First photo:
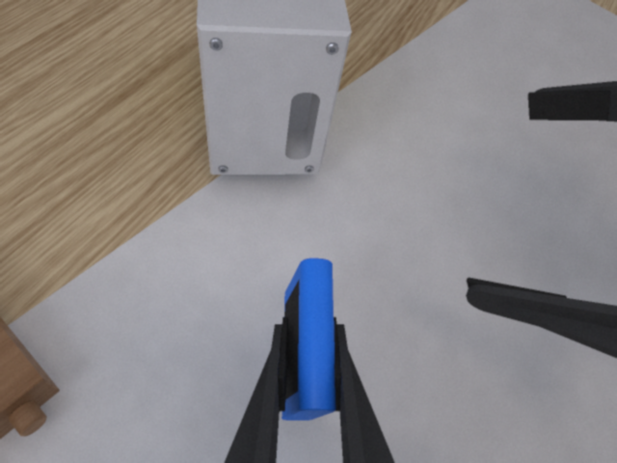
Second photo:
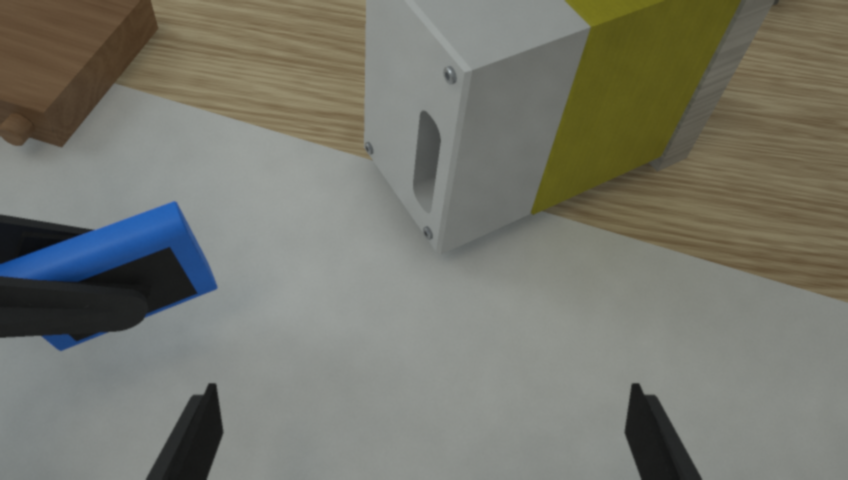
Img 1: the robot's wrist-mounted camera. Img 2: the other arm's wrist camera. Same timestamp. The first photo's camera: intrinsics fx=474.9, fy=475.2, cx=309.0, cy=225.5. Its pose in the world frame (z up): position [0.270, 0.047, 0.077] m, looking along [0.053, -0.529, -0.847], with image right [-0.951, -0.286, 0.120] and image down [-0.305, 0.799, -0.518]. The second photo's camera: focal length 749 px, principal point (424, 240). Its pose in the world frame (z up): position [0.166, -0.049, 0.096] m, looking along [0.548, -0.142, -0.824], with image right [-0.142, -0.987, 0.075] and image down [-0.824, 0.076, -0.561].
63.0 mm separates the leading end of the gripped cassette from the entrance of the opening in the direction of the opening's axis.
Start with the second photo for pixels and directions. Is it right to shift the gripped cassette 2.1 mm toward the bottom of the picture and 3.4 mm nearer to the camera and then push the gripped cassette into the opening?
Not yet. Swing the gripped cassette's back end 7 degrees nearer to the camera, pivoting on its leading end. Roll it 5 degrees anticlockwise, as seen from its back end. Then make that move, and slide it straight in.
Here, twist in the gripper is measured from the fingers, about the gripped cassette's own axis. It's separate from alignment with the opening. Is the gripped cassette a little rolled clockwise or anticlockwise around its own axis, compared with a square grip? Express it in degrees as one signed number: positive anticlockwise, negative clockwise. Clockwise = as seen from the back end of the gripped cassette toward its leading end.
-12
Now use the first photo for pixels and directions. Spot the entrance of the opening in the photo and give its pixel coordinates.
(301, 128)
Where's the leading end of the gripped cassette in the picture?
(306, 278)
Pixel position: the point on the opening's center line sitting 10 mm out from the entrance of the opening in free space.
(303, 148)
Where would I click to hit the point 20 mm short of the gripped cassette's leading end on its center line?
(306, 341)
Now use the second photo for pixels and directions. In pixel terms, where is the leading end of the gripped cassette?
(198, 247)
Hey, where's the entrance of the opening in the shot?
(425, 164)
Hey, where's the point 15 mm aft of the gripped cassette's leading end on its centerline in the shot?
(138, 270)
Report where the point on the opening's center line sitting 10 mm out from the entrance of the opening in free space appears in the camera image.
(393, 178)
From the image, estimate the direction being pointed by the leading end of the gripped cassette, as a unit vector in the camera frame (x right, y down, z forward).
[0.90, -0.37, 0.22]
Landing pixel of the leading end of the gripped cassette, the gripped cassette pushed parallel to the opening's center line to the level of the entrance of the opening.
(418, 159)
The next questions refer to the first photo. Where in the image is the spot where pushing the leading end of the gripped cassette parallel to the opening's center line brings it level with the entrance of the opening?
(291, 131)
